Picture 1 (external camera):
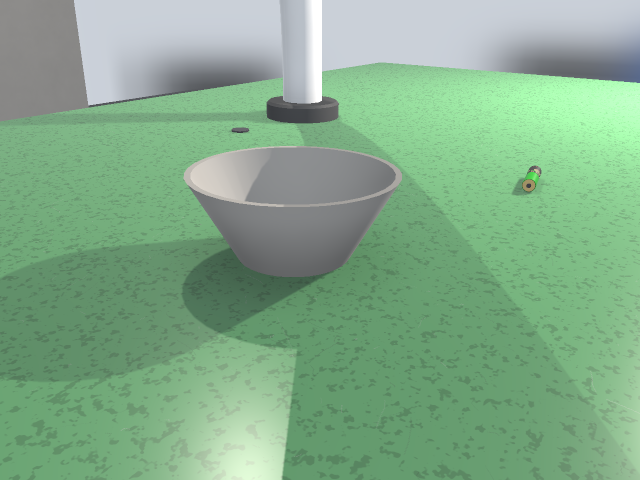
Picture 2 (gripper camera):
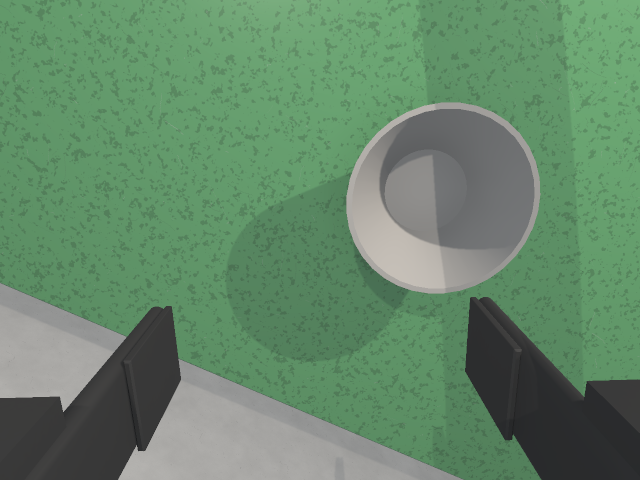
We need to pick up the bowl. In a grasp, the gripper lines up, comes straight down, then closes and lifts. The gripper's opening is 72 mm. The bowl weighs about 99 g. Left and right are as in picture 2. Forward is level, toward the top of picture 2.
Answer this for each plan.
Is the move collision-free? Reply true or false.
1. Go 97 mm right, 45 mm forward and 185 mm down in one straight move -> false
